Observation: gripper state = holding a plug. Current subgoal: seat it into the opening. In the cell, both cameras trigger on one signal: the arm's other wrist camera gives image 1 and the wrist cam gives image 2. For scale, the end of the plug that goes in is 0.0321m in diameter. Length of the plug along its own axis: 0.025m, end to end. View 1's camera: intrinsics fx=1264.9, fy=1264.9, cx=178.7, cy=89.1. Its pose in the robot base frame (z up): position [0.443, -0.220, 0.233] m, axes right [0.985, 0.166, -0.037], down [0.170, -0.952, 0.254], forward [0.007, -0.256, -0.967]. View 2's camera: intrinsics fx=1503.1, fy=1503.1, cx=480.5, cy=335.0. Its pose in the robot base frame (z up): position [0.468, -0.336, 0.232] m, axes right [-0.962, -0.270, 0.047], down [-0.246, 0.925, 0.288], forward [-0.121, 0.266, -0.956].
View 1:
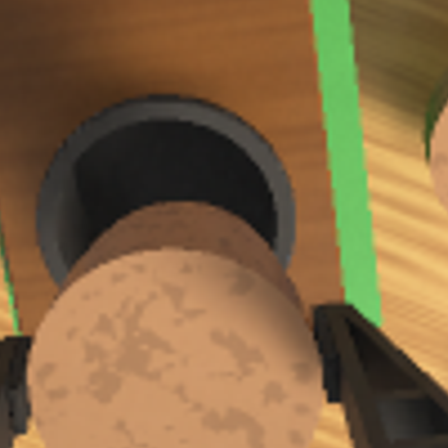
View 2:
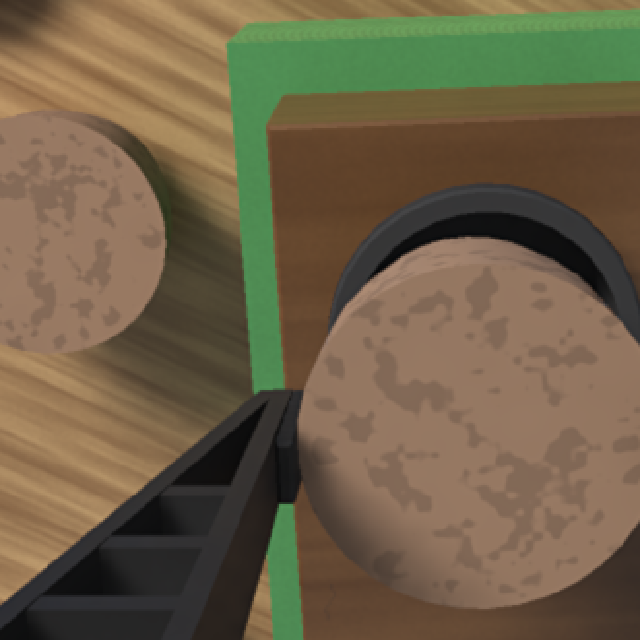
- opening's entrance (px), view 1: [165, 225]
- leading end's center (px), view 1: [182, 298]
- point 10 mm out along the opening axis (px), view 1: [162, 251]
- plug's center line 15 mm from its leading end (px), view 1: [177, 349]
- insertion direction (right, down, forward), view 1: [0.04, -0.25, 0.97]
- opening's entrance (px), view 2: [486, 345]
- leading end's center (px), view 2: [470, 360]
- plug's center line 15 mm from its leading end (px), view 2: [477, 407]
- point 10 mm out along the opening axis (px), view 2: [491, 370]
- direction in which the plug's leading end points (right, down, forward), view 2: [-0.05, -0.29, 0.96]
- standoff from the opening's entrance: 17.9 mm
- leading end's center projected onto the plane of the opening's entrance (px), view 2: [464, 315]
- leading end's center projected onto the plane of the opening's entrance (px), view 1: [186, 248]
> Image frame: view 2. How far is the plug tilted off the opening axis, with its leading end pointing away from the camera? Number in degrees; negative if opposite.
0
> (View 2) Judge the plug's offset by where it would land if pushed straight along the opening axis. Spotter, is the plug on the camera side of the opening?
Yes
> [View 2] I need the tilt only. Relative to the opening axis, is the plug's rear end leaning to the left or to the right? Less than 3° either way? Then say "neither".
neither
